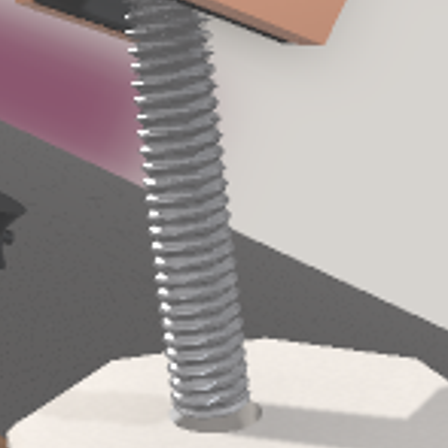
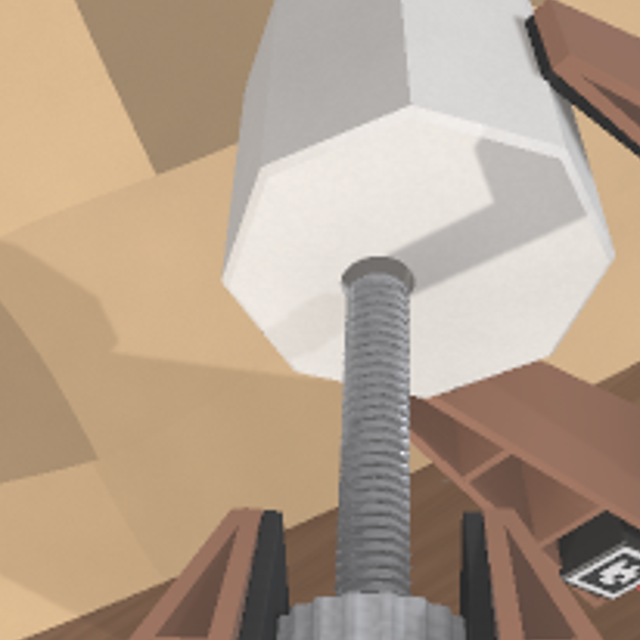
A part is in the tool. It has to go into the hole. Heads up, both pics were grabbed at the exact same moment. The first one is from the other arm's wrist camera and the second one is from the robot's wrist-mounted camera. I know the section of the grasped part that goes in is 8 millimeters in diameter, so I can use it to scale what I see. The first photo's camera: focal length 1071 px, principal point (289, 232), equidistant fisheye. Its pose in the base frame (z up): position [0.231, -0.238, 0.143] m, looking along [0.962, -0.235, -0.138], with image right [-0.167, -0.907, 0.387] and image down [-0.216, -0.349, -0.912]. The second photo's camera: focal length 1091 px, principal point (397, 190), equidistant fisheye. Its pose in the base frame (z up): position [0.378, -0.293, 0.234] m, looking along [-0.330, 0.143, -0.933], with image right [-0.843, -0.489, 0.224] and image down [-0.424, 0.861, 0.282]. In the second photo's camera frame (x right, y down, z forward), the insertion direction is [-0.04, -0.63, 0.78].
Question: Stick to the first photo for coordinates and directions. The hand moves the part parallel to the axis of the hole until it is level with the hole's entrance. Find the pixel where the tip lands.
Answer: (212, 414)
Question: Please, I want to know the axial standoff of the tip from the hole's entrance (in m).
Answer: 0.001 m
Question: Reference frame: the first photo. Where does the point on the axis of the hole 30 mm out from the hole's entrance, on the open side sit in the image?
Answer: (206, 114)
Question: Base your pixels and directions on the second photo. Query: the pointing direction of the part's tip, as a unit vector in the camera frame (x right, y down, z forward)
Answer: [0.00, -0.68, 0.74]
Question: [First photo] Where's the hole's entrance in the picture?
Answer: (215, 412)
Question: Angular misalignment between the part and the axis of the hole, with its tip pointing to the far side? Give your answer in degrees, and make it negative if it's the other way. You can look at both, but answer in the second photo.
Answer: -4
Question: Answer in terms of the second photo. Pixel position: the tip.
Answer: (378, 292)
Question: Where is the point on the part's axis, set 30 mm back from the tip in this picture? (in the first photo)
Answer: (176, 103)
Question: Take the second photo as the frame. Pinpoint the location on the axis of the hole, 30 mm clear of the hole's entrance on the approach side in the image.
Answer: (385, 474)
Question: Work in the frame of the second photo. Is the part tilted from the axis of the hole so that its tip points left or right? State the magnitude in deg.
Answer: Right, 3°
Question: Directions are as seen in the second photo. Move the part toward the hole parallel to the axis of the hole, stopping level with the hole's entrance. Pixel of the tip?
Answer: (377, 285)
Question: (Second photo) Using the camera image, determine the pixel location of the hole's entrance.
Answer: (377, 283)
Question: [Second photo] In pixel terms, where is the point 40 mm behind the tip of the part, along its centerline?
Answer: (373, 577)
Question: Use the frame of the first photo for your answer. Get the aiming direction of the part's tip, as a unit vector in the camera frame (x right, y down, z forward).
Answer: [0.09, 0.96, 0.27]
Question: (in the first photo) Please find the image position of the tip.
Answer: (211, 402)
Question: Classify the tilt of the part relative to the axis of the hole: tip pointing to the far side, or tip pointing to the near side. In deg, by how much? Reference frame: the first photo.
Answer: 0°
